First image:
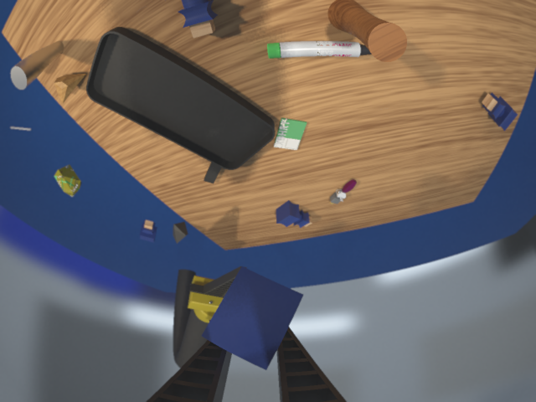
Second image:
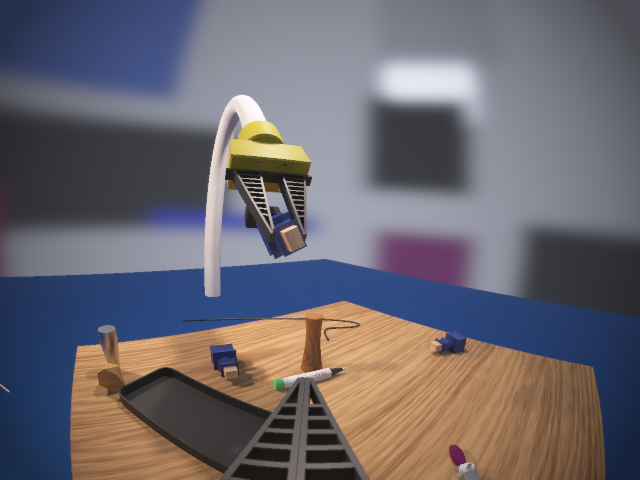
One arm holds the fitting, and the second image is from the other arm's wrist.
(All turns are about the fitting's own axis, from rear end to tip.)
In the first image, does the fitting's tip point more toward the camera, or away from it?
Away
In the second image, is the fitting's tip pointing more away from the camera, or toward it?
Toward
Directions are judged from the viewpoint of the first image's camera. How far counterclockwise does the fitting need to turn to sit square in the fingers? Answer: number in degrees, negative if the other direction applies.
+27
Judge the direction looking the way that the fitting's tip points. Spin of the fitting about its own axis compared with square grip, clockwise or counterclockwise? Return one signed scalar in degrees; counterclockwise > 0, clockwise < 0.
-27
